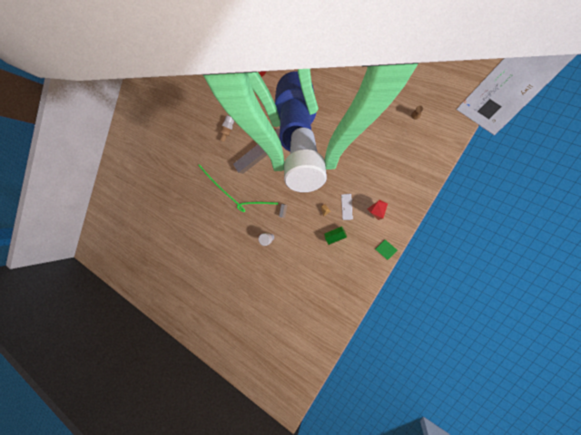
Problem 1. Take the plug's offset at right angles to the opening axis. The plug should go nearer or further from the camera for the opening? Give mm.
Further, 2.2 mm.
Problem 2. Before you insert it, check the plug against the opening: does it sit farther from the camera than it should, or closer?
Closer
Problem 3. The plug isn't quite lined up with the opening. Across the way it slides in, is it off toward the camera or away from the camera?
toward
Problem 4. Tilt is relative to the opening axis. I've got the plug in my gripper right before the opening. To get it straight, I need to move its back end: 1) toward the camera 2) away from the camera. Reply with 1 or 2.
1
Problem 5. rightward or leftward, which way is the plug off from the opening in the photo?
rightward
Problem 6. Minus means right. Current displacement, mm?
-5.1 mm
